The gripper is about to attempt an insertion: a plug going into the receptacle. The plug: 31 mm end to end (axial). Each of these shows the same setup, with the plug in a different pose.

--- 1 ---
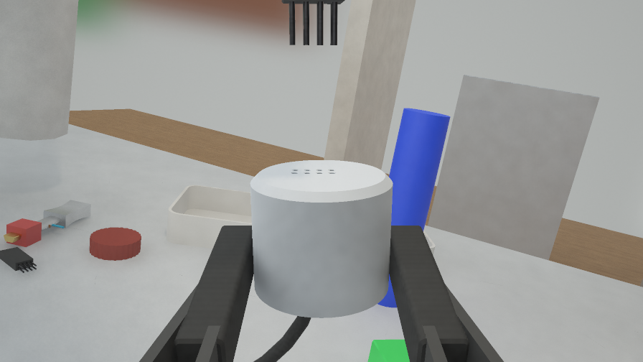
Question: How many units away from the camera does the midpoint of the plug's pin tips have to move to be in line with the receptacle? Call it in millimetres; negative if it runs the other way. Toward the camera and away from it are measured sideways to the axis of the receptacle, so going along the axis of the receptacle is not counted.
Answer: +4.4
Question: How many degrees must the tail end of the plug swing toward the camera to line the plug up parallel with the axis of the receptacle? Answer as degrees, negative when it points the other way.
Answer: -0.5
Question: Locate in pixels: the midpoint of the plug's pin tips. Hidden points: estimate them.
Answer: (313, 45)
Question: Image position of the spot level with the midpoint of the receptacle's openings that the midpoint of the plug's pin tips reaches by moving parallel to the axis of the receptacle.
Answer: (313, 176)

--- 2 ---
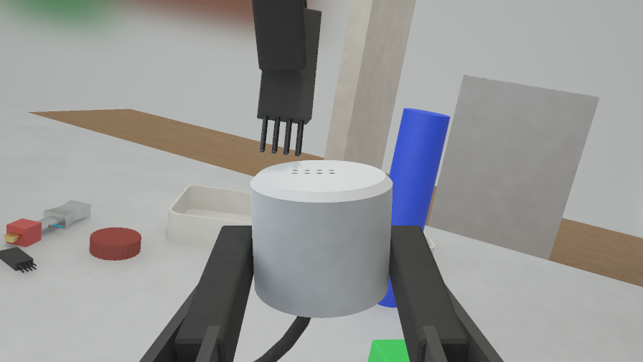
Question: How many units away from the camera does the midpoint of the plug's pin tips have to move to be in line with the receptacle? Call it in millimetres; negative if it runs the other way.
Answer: -3.6
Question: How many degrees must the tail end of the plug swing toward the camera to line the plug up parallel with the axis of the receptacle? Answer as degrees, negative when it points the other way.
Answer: +19.5
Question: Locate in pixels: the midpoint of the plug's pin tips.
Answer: (280, 153)
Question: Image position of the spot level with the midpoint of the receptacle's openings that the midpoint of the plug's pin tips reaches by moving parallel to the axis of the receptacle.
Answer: (280, 167)

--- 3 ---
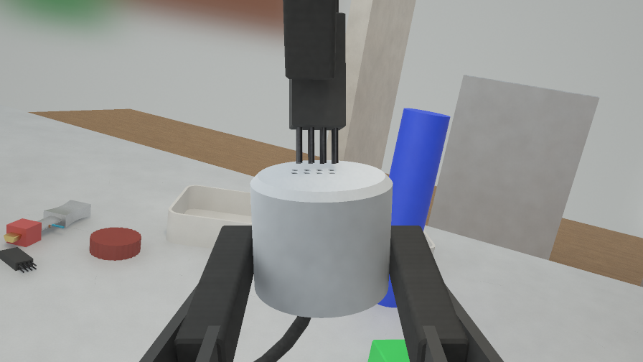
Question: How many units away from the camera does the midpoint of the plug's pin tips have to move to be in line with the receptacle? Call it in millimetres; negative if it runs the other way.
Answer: -1.7
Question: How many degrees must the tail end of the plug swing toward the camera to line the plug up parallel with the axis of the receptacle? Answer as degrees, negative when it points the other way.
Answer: +16.3
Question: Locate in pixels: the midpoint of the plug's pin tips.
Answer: (317, 163)
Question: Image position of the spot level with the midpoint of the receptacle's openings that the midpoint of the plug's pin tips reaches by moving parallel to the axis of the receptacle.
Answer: (317, 169)

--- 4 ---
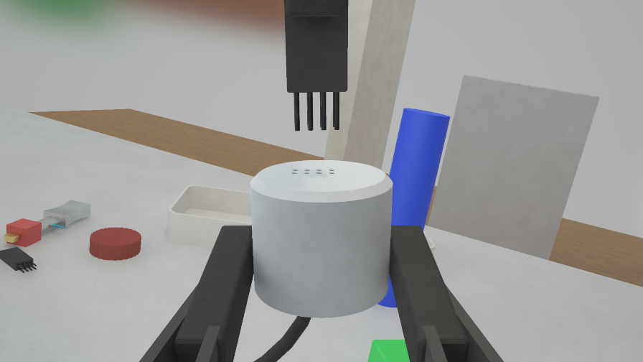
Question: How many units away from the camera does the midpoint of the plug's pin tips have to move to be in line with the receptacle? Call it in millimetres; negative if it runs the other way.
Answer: +3.3
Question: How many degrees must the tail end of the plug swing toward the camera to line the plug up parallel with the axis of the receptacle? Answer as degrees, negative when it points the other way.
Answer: -2.9
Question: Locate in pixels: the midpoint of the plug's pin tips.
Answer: (316, 128)
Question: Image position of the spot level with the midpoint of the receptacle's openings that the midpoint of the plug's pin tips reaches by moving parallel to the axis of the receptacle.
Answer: (316, 175)

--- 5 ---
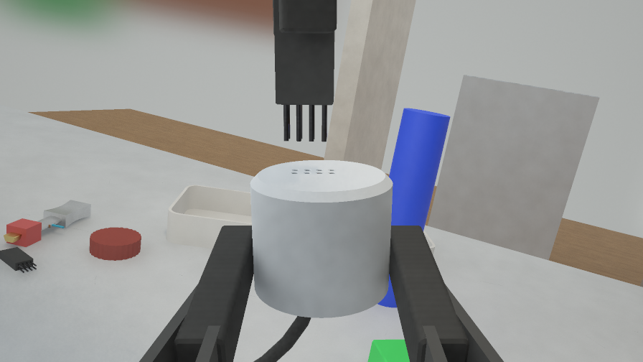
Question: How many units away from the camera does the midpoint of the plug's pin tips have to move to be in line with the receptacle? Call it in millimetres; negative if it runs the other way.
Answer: -0.1
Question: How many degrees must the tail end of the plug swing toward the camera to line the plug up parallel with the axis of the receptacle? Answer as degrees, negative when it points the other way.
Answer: -0.2
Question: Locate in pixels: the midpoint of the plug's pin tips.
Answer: (305, 140)
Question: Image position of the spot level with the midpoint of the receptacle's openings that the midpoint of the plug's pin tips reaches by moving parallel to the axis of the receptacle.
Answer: (305, 171)
